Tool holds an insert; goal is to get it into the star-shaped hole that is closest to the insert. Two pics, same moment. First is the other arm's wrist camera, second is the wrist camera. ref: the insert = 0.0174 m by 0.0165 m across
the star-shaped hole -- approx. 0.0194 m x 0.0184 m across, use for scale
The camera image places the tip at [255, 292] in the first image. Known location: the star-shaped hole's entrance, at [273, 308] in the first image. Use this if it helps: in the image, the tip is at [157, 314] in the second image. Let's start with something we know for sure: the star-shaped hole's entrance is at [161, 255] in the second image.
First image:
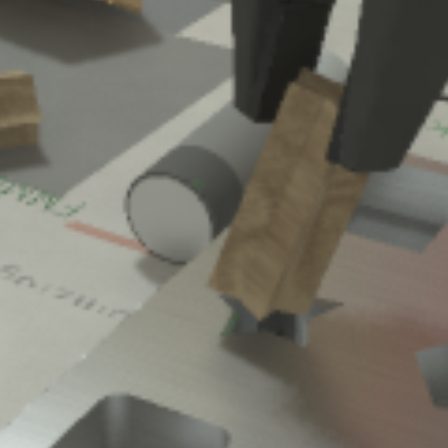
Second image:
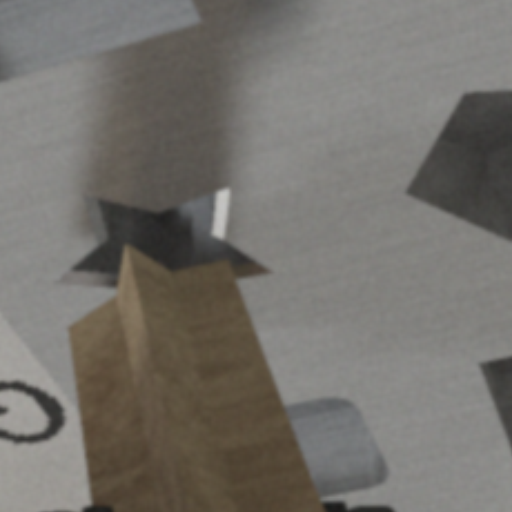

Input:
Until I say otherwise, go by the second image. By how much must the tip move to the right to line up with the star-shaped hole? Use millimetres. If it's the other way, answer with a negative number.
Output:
0
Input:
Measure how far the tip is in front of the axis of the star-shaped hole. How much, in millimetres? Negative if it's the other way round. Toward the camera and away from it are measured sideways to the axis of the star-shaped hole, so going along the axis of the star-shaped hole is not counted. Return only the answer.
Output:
-4
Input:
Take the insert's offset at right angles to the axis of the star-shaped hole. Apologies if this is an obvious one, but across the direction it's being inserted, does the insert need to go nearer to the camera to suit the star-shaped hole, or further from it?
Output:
nearer
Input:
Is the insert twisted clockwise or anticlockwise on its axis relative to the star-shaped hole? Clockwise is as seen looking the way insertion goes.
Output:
Clockwise
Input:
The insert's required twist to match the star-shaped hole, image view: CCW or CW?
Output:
CCW
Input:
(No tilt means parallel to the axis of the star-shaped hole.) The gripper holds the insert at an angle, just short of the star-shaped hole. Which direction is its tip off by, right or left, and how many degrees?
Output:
Left, 9 degrees
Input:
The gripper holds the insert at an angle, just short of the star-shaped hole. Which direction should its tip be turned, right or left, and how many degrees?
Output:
Right, 9 degrees
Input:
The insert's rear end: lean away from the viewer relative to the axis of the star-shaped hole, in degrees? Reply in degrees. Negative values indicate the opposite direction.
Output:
-19
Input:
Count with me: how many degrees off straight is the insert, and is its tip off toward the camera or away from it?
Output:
19 degrees, away from the camera.
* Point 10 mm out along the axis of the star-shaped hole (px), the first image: [274, 257]
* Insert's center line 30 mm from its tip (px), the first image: [325, 130]
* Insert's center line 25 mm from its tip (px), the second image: [206, 504]
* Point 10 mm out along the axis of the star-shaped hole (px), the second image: [163, 342]
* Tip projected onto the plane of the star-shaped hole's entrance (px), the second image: [157, 278]
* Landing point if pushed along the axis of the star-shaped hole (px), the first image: [254, 315]
